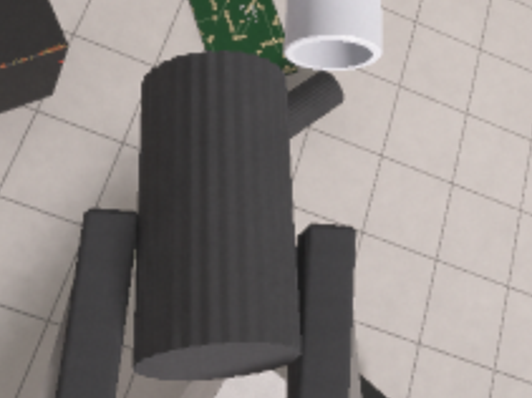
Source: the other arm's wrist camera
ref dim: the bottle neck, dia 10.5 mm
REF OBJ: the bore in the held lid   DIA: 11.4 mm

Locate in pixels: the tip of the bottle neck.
(332, 54)
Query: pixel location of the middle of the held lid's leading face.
(214, 83)
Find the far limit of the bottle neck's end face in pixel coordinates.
(329, 70)
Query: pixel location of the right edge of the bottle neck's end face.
(381, 56)
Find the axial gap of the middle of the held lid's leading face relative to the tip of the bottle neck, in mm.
1.8 mm
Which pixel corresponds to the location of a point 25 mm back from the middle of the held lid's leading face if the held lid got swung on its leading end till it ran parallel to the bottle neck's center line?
(196, 323)
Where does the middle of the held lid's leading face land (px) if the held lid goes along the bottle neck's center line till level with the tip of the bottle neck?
(216, 68)
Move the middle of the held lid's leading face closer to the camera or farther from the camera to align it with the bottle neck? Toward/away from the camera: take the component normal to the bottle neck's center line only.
Closer
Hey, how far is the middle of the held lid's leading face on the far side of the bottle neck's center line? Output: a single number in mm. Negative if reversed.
5.6
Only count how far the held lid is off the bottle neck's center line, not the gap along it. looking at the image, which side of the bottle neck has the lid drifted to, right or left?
left
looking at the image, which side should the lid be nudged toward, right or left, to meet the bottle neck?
right
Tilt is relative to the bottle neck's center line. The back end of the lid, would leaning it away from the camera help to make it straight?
Yes
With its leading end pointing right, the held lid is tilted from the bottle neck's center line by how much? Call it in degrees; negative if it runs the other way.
-5
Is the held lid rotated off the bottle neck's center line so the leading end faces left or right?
Left
